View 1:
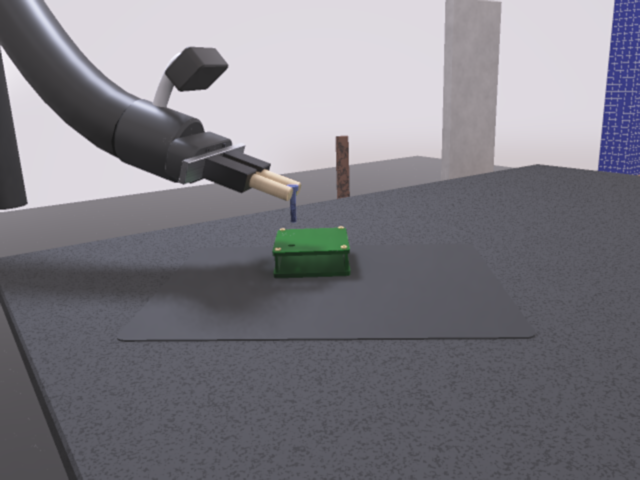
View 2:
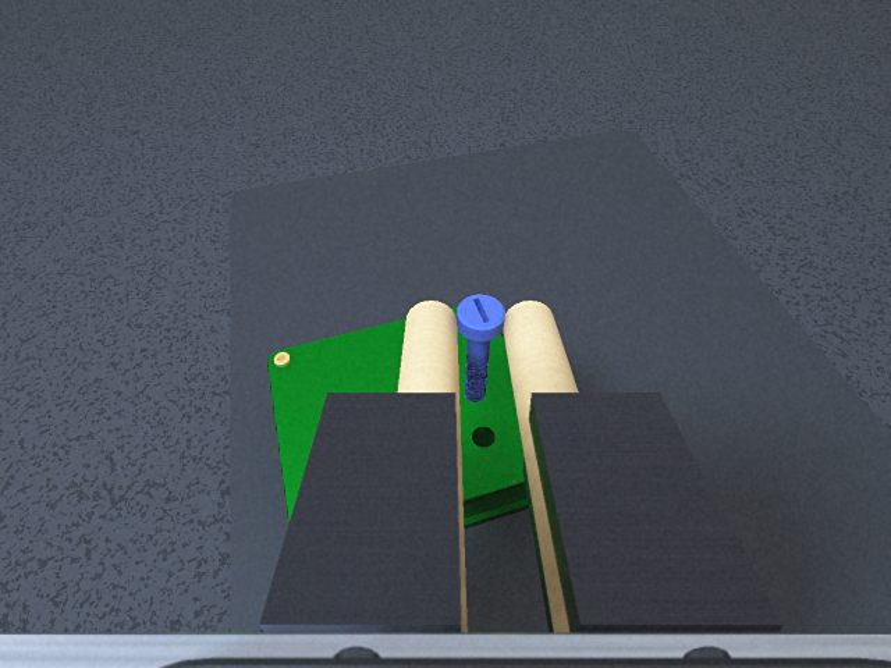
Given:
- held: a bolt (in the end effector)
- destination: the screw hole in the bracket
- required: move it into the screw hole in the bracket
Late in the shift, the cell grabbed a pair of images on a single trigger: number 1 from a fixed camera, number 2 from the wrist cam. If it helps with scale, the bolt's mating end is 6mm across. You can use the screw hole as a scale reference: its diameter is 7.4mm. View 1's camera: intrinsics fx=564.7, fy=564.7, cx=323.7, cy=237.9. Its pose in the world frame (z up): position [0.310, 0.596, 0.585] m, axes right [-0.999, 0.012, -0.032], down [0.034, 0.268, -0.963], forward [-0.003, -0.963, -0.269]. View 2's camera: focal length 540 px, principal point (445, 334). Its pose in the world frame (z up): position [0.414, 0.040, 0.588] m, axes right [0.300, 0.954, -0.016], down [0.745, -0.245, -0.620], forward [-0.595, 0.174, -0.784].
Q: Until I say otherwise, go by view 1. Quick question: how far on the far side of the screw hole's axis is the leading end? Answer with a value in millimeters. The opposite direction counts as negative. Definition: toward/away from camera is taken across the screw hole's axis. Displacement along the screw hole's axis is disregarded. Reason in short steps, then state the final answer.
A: View 1: leading end at (293, 222), screw hole at (291, 245)
View 2: leading end at (474, 394), screw hole at (483, 436)
Let g be the gap along the axis, d the offset away from view 1's camera, and s the offset to the right in view 1
s ≈ 2.8 mm
In view 1 it looks 22.2 mm out along the axis: 0.96 g + 0.28 d = 22.2
In view 2 it looks -3.4 mm across the axis (right is positive): -0.89 d - 0.46 s = -3.4
Solving: g = 22.4 mm, d = 2.4 mm
Answer: 2.4

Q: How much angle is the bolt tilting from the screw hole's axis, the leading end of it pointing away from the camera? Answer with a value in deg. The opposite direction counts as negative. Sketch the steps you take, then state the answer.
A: If it were straight, the bolt would be seen about 76° from end-on
It's seen about 75° from end-on
Its back end leans 76 - 75 = 1° toward the camera, so its leading end points away from the camera
Answer: 1

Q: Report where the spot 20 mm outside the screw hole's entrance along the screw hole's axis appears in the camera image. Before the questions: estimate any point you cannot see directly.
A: (290, 225)

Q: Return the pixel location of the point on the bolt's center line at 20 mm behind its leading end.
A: (292, 201)

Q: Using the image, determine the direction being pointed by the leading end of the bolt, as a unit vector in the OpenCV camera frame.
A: [0.01, 0.96, 0.29]

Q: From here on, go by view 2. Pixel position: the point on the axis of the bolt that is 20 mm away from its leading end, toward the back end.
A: (478, 351)

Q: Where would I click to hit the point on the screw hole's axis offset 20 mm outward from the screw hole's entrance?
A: (486, 404)

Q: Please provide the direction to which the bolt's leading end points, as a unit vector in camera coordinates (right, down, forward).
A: [0.00, 0.64, 0.77]

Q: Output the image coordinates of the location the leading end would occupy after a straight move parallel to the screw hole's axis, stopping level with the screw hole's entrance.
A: (473, 431)

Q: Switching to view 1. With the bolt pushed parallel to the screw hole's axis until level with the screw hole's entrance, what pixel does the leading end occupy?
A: (294, 244)

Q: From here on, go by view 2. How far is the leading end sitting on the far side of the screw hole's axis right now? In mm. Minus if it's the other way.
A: 1.5

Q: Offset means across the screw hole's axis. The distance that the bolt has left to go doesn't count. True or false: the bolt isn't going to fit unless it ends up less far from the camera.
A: True
